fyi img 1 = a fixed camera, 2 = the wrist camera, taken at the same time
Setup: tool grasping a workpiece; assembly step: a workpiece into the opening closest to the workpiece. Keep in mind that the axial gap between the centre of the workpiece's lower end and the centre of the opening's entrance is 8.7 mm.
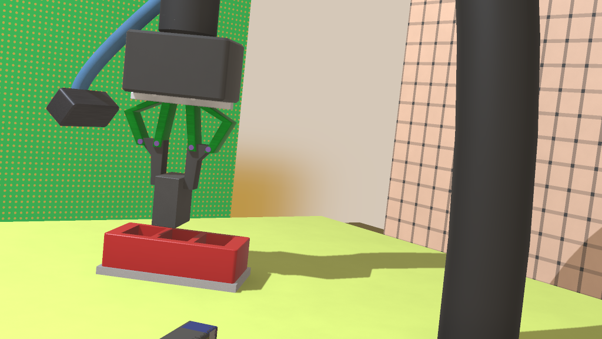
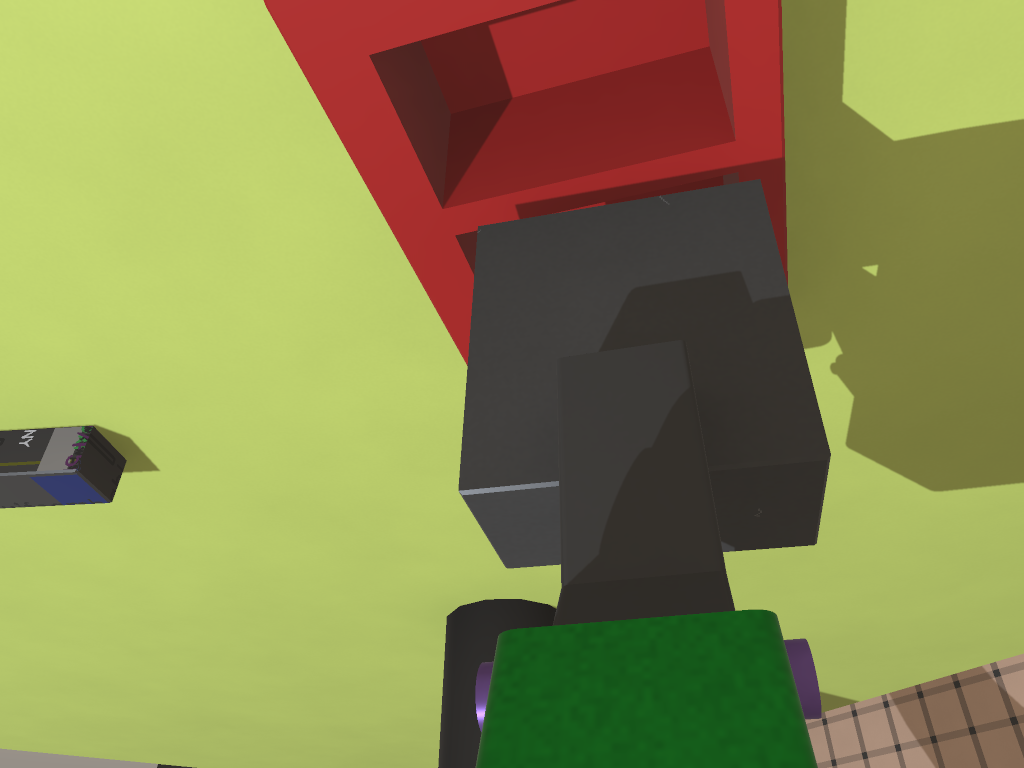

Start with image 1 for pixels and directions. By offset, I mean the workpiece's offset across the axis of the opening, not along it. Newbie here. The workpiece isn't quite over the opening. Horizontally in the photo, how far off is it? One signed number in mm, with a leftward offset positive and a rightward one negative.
+8 mm
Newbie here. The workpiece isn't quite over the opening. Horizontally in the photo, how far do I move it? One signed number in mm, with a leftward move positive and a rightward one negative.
-8 mm
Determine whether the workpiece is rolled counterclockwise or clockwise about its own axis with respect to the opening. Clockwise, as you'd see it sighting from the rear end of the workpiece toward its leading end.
Clockwise
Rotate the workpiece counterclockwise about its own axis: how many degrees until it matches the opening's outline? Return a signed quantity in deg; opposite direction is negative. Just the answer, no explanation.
+3
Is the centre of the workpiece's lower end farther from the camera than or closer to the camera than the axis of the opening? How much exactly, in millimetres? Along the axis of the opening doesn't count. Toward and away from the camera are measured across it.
Farther, 6 mm
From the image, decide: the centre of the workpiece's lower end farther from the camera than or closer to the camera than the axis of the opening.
Farther
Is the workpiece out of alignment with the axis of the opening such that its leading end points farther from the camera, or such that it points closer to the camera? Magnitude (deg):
Farther, 1°
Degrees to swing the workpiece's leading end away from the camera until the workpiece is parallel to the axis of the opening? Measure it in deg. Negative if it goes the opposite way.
-1
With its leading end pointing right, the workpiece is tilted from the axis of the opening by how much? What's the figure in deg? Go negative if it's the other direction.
0
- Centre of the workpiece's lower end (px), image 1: (171, 223)
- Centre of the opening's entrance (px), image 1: (179, 235)
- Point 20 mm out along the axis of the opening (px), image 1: (181, 212)
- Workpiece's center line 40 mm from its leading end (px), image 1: (174, 178)
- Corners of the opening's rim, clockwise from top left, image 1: (157, 237), (172, 229), (200, 232), (187, 241)
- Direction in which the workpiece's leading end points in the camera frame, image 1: [-0.10, 0.99, 0.11]
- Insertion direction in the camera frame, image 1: [-0.10, 0.99, 0.09]
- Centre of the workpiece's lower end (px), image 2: (623, 256)
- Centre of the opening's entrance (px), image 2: (607, 264)
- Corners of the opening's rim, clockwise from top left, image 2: (455, 235), (738, 172), (748, 291), (503, 337)
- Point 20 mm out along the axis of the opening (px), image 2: (616, 360)
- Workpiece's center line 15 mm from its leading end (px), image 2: (630, 334)
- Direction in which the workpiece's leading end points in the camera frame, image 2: [0.02, -0.80, 0.60]
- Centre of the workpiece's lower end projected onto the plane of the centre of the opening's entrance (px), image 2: (618, 216)
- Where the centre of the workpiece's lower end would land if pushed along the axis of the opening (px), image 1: (170, 232)
